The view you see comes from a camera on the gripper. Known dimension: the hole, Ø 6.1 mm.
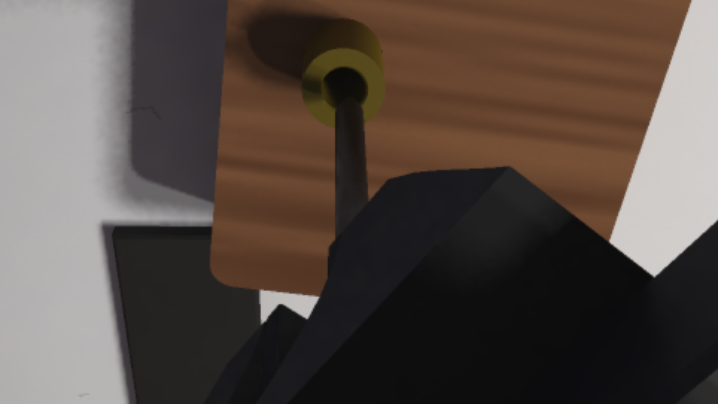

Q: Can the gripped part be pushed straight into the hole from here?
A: Yes. It's lined up and straight, so push it straight in.
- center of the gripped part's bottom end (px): [348, 97]
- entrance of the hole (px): [343, 89]
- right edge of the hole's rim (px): [365, 89]
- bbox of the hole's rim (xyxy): [321, 67, 365, 111]
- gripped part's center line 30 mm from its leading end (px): [351, 199]
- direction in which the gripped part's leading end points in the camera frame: [-0.03, -0.58, 0.81]
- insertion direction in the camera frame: [-0.03, -0.58, 0.81]
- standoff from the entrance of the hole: 1.2 mm
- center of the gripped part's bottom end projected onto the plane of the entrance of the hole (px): [348, 94]
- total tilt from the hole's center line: 0°
